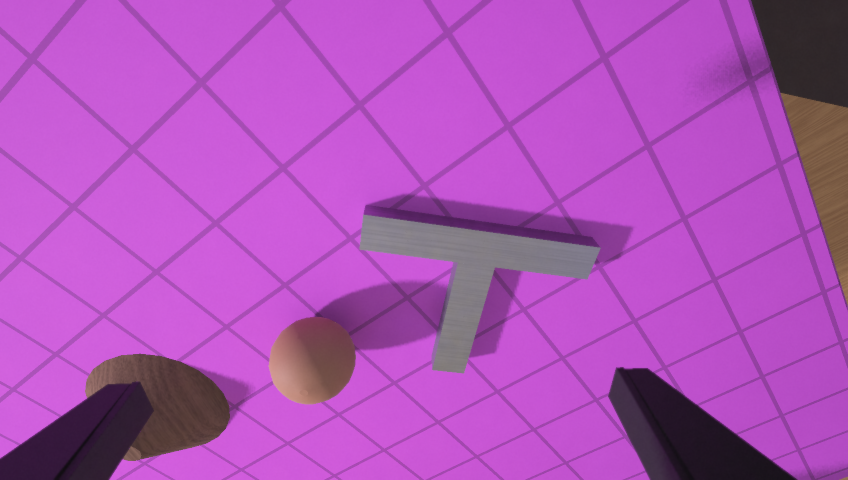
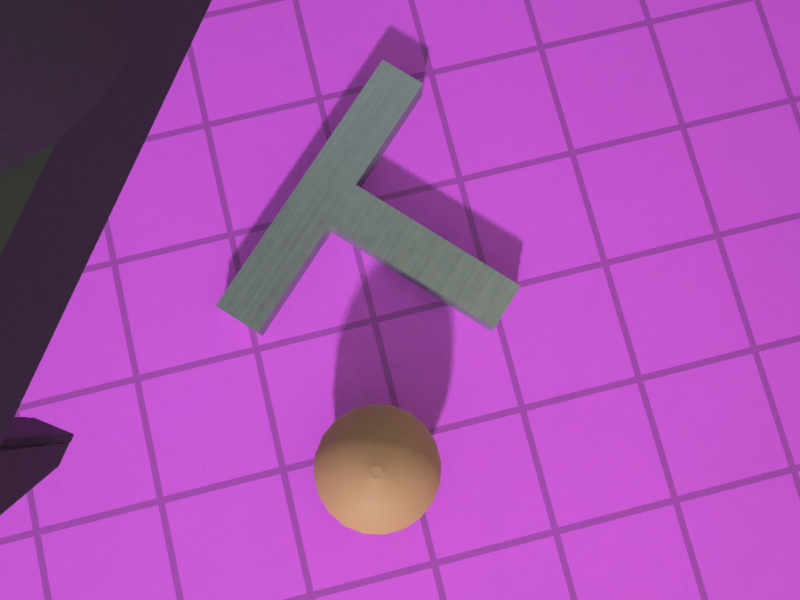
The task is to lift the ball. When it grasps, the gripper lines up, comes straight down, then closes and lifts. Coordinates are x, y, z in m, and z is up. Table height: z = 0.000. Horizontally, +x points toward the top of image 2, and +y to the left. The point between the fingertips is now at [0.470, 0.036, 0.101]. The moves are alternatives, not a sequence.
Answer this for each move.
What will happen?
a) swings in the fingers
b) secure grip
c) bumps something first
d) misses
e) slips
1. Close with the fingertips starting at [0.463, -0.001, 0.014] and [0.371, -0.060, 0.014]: e
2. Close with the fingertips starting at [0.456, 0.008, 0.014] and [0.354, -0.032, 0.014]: b
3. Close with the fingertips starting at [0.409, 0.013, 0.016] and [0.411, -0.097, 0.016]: b
